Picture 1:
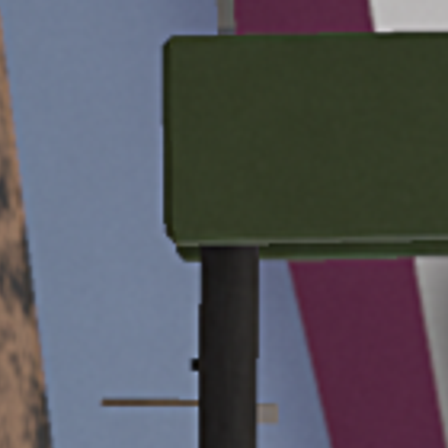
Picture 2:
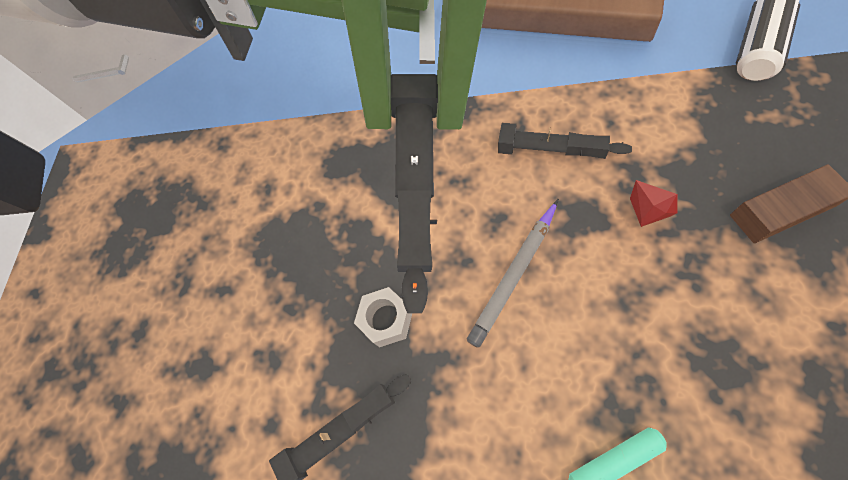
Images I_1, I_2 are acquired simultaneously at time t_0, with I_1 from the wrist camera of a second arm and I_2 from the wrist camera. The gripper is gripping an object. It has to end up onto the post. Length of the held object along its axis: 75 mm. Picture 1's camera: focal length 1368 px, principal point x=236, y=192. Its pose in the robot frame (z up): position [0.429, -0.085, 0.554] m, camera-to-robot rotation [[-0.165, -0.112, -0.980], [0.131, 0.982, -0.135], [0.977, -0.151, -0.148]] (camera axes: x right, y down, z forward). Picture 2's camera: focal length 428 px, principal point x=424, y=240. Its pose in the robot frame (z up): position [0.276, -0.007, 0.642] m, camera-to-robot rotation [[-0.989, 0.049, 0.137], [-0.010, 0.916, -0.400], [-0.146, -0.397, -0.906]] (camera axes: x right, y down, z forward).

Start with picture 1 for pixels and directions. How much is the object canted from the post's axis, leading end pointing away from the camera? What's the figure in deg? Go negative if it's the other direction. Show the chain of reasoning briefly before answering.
If it were straight, the object would be seen about 80° from end-on
It's seen about 80° from end-on
Its tail end leans 80 - 80 = 0°
Answer: 0
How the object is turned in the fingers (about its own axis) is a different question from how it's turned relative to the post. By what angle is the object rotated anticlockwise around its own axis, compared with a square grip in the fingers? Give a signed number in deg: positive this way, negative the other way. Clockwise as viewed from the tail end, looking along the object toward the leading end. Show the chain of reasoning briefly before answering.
Across its leading end, its midline runs from x=171, y=113 to x=288, y=114
Square in the fingers, that would run from x=171, y=113 to x=288, y=114
So it's rolled about 0°
Answer: 0
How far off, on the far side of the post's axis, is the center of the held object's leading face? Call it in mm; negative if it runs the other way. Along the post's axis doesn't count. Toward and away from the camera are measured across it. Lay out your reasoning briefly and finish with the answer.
Picture 1: leading end at x=230, y=113, post at x=226, y=32
Picture 2: leading end at x=414, y=84, post at x=427, y=62
Let g be the gap along the axis, d the offset away from picture 1's camera, and s the offset to the right in picture 1
s ≈ 0.3 mm
In picture 1 it looks 8.0 mm out along the axis: 0.97 g + 0.23 d = 8.0
In picture 2 it looks -4.5 mm across the axis (right is positive): 1.0 d + 0.04 s = -4.5
Solving: g = 9.3 mm, d = -4.5 mm
Answer: -4.5
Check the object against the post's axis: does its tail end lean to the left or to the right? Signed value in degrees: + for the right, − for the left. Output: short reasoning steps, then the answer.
Leading end at x=230, y=113
30 mm back along its center line: x=228, y=418
If it were straight, that would be at x=237, y=418
The difference has a component of 9.1 px to the left
At about 10.3 px/mm, that's 9.1 / 10.3 = 0.9 mm
Its tail end leans asin(0.9 / 30) = 2° that way, so its leading end points to the right
Answer: -2
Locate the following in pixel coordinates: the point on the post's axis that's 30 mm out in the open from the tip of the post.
x=232, y=323
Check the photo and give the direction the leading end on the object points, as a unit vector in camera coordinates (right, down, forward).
[0.01, -0.99, 0.11]
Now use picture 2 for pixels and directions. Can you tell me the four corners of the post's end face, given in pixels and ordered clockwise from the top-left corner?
x=419, y=60, x=435, y=60, x=434, y=63, x=419, y=63
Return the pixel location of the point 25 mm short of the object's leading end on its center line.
x=414, y=152
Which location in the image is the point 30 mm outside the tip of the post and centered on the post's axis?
x=428, y=140
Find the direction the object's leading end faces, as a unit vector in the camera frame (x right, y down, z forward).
[-0.01, -0.96, 0.27]
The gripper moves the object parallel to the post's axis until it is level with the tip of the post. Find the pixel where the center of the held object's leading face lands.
x=414, y=61
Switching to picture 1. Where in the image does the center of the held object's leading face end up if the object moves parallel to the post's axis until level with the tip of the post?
x=228, y=22
